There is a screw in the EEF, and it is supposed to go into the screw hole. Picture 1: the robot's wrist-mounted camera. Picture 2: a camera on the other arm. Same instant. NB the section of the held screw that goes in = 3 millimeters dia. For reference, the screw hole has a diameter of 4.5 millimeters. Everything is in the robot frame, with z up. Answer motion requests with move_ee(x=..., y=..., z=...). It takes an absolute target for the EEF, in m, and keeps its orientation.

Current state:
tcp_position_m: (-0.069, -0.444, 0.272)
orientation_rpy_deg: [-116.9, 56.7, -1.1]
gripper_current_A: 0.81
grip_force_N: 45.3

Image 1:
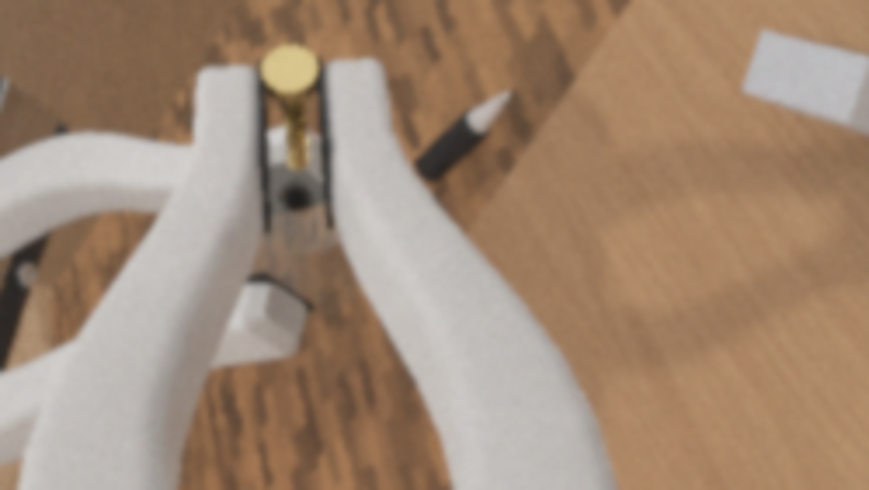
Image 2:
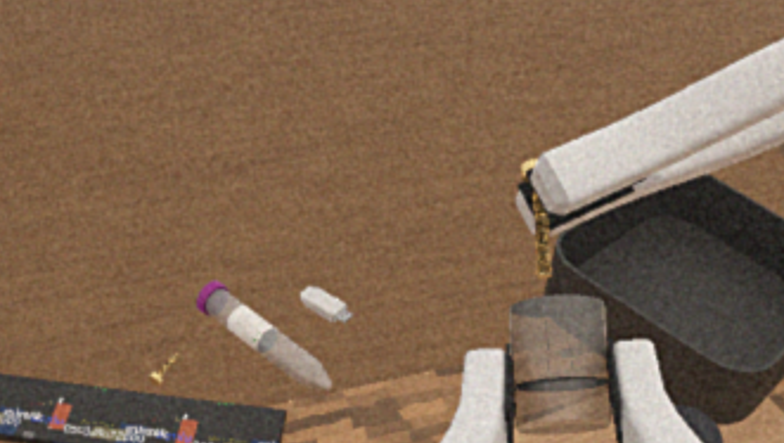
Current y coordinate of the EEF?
-0.444
